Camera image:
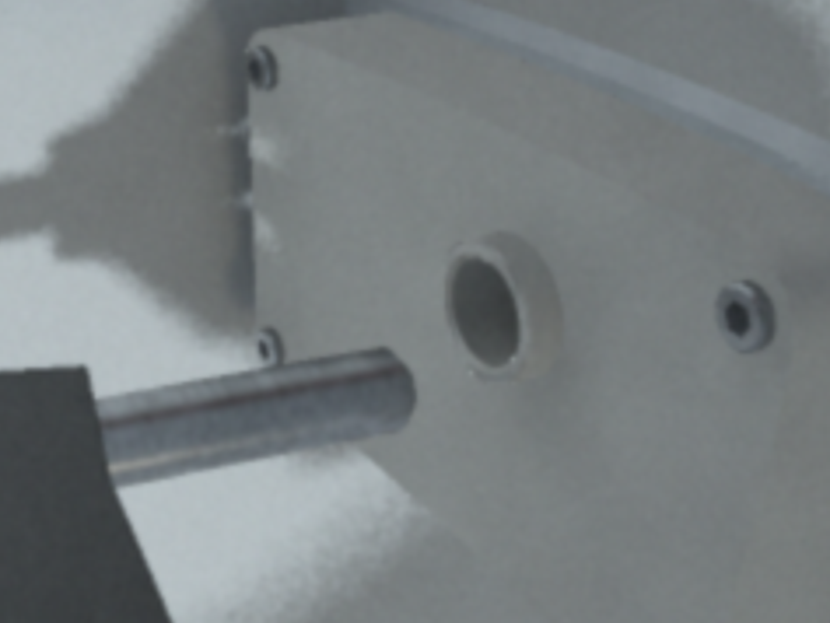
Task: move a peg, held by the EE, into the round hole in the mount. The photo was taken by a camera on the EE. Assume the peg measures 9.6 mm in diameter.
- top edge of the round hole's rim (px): x=464, y=259

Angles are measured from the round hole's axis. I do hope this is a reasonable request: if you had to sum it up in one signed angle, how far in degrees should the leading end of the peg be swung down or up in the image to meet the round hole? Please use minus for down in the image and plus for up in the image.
+5°
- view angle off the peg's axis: 61 deg
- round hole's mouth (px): x=480, y=313
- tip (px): x=402, y=387

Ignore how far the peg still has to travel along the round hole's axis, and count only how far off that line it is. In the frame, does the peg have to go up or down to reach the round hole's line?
It has to go up in the frame.

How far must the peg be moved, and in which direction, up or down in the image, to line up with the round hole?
5.5 mm up
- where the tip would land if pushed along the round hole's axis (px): x=461, y=370
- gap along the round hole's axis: 8.4 mm
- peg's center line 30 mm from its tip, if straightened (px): x=162, y=456

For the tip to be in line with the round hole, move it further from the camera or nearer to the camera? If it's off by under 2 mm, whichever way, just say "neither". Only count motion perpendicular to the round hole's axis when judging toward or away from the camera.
nearer

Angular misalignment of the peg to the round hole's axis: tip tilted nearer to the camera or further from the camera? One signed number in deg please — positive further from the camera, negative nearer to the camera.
-3
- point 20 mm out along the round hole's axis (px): x=330, y=353
